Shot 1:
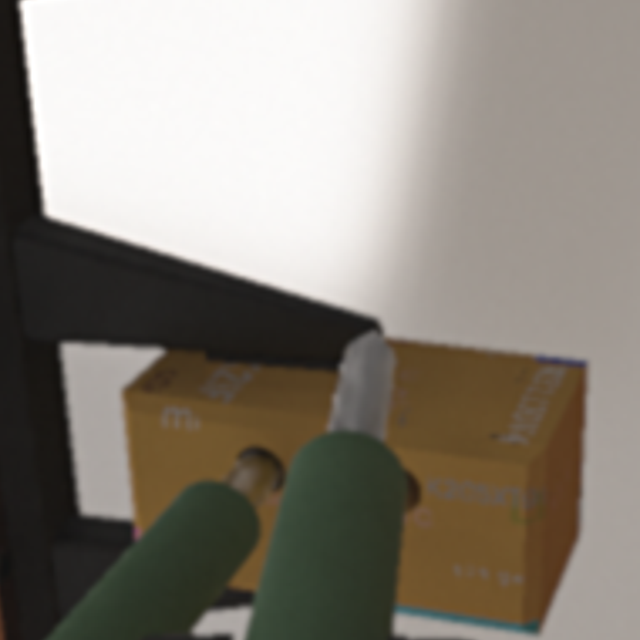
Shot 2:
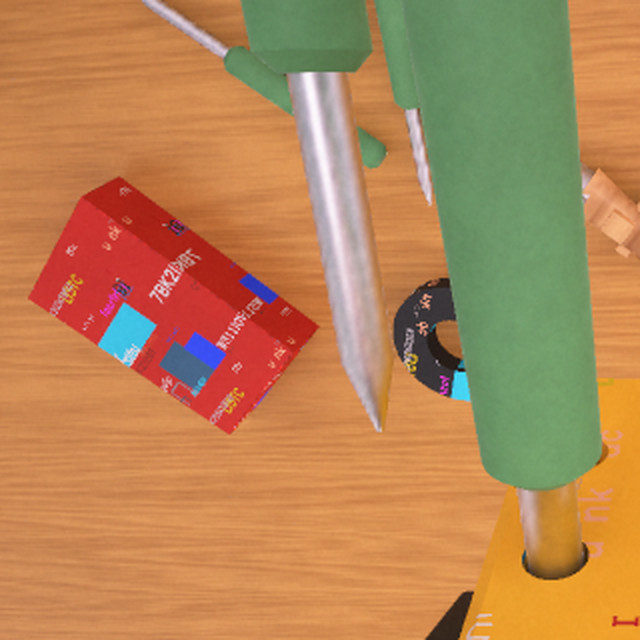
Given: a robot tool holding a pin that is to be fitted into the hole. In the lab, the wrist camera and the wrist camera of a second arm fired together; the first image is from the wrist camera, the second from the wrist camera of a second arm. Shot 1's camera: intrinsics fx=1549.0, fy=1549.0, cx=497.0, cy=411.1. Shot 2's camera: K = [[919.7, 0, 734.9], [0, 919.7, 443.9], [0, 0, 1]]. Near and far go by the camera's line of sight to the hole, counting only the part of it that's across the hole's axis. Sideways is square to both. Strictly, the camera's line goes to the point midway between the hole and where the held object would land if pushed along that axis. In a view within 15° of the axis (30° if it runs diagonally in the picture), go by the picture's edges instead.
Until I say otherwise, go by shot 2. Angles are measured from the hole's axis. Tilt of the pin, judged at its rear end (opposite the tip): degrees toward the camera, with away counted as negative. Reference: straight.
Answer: -15.0°
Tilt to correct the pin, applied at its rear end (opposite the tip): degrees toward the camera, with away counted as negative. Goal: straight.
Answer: 15.0°
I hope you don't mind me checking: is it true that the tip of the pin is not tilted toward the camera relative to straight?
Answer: No
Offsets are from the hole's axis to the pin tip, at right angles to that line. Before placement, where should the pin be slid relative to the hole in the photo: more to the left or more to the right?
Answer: It should be slid more to the right.
